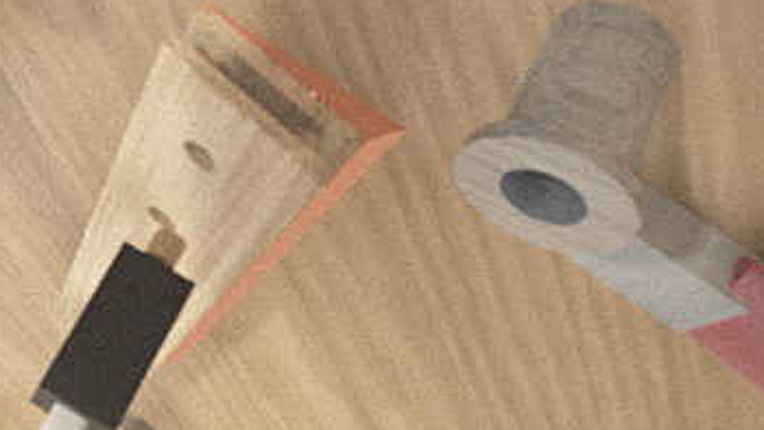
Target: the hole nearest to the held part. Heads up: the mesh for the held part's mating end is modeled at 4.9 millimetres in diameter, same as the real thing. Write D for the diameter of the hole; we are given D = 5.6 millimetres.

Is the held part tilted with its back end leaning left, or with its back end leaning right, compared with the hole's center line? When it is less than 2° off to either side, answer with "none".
right

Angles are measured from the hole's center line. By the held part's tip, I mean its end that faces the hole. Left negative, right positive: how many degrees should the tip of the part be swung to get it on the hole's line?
13°

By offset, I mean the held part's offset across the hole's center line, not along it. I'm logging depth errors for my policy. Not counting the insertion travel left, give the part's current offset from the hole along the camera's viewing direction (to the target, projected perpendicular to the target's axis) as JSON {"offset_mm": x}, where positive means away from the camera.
{"offset_mm": 6}

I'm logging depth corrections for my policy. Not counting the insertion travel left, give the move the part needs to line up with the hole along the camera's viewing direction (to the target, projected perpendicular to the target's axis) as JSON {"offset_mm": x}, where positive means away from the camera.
{"offset_mm": -6}

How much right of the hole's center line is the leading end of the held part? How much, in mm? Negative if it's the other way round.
+5

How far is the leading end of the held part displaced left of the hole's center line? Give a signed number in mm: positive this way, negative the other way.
-5
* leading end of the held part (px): (172, 237)
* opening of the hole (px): (198, 157)
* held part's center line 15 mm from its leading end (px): (121, 326)
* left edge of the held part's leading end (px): (157, 228)
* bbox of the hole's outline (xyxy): [183, 142, 213, 171]
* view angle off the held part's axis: 69°
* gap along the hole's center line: 9 mm
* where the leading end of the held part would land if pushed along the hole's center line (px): (211, 195)
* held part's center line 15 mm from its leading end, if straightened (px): (102, 311)
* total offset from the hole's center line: 8 mm
